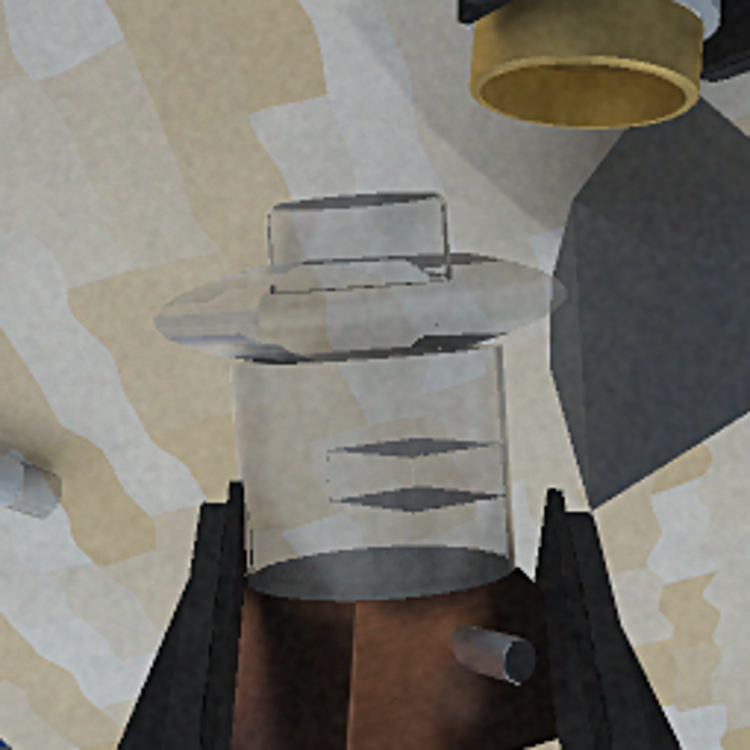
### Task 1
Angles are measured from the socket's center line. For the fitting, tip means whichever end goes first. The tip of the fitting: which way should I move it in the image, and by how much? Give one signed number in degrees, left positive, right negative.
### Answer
-9°

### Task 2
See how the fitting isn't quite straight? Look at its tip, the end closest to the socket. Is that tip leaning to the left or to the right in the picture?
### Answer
Left

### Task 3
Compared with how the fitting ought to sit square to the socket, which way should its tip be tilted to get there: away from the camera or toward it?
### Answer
Away from the camera

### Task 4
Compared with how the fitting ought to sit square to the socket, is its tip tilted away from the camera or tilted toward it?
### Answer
Toward it

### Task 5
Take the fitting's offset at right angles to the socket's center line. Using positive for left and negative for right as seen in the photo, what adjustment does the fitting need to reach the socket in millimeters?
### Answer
-23 mm
